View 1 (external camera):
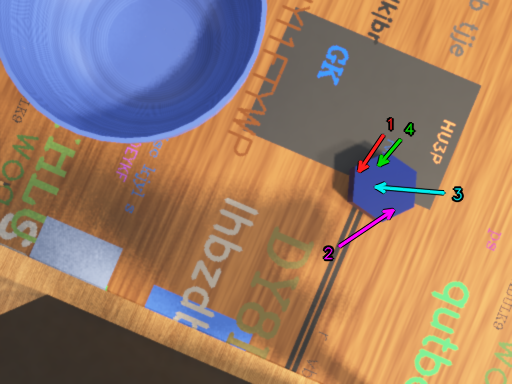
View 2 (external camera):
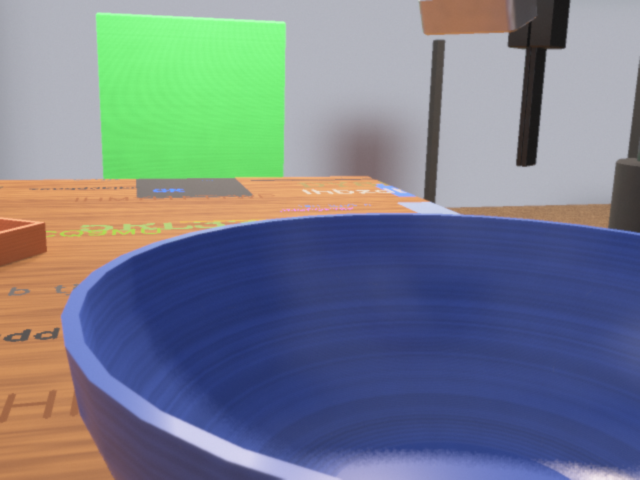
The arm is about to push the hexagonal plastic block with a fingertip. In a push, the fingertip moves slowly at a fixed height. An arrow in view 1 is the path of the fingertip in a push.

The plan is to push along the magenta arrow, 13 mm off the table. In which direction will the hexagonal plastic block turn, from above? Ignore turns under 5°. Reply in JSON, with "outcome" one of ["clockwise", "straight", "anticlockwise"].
{"outcome": "anticlockwise"}
